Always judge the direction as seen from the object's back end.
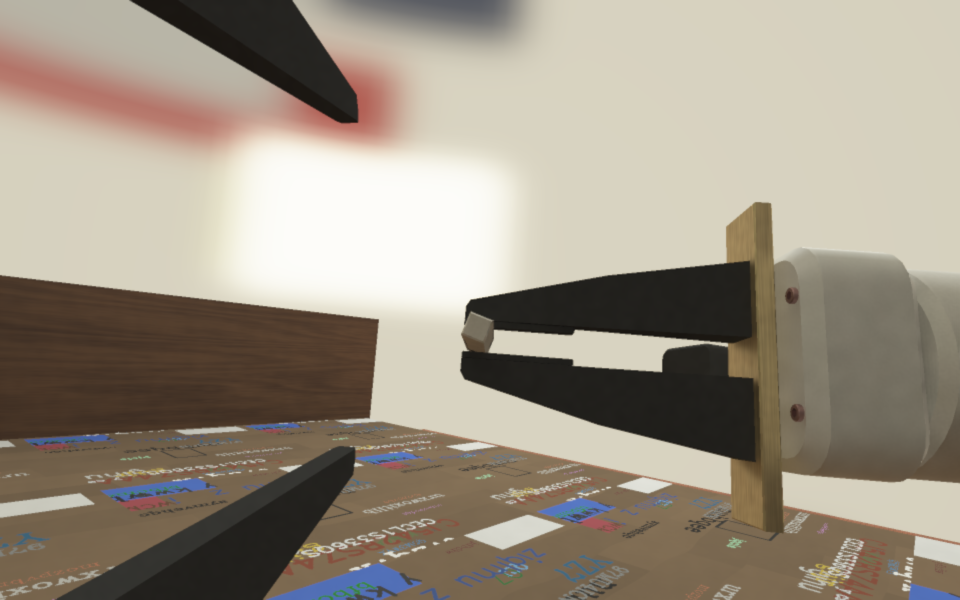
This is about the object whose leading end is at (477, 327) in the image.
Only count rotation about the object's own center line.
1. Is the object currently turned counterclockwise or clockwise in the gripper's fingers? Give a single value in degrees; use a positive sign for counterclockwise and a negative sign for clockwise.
18
